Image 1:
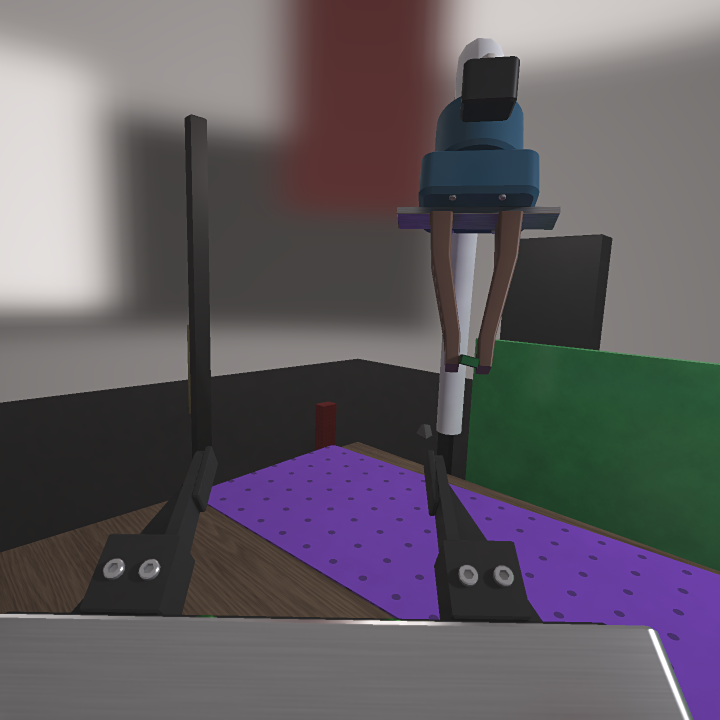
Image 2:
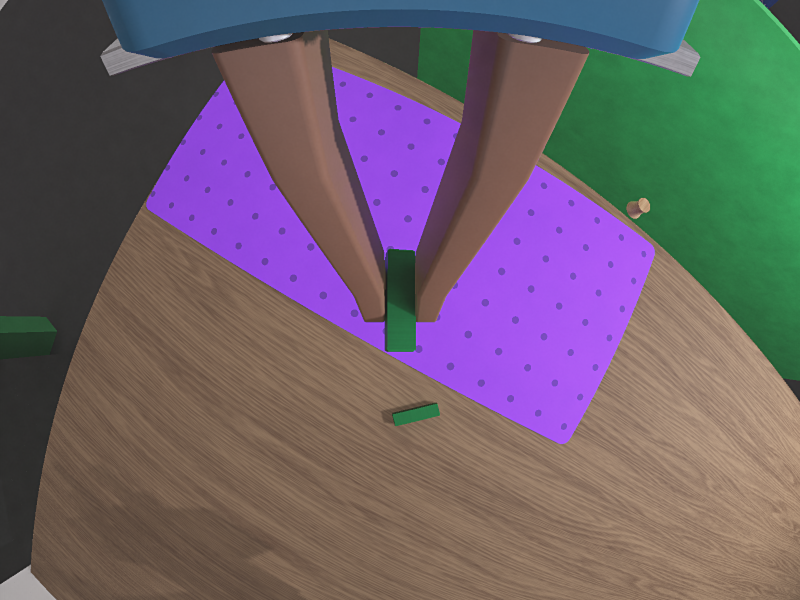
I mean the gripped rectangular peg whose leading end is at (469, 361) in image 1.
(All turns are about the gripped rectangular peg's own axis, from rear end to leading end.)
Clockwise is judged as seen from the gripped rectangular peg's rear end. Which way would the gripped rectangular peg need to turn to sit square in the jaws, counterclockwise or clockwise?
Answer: Clockwise
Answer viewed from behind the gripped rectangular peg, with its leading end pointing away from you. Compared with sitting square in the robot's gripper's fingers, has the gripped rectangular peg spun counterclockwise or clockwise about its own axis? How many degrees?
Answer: Counterclockwise, 12 degrees
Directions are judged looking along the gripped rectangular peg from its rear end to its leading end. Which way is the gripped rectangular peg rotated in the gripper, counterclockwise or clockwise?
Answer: Counterclockwise
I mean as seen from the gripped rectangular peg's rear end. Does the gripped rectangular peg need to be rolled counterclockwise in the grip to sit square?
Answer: No
